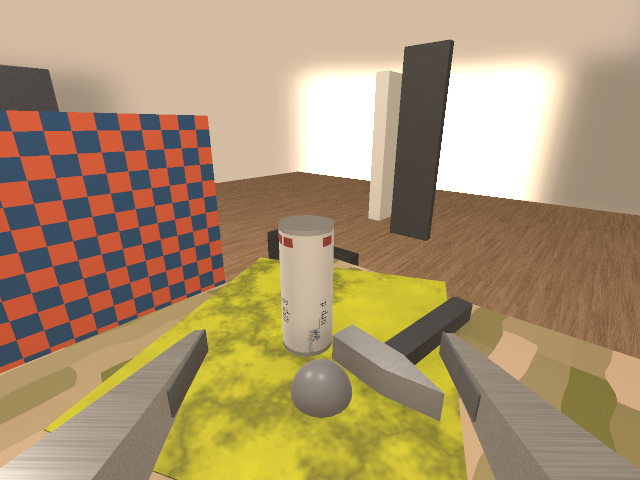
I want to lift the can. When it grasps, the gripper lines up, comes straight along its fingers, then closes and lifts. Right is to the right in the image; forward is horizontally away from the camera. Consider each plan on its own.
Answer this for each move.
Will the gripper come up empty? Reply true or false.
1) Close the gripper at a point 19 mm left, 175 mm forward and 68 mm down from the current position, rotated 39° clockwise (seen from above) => false
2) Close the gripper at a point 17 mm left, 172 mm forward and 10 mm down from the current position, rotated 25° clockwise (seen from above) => false
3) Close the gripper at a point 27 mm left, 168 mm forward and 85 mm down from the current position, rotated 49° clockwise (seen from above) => true
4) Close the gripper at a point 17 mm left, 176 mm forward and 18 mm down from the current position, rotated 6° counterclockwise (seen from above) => false
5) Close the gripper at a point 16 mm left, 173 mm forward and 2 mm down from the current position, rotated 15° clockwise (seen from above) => false
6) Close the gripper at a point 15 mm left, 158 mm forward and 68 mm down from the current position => true
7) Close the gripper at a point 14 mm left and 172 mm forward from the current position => false
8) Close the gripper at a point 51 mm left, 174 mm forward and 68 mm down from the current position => true
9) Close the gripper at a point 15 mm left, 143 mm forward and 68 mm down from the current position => true
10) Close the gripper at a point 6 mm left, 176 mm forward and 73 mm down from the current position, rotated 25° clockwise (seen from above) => false
